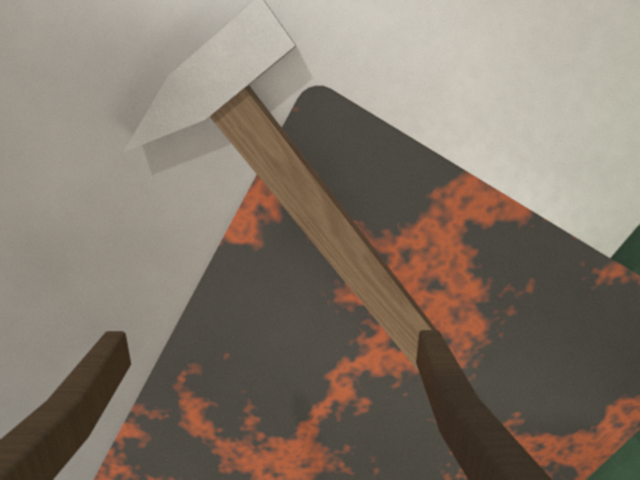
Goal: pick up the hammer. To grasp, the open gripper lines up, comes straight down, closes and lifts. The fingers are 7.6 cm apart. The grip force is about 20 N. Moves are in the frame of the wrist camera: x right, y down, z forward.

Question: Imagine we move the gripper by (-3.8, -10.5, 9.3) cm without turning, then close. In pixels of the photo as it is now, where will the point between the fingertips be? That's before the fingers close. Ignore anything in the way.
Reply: (213, 76)

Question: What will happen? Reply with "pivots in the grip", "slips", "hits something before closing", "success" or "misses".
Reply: success
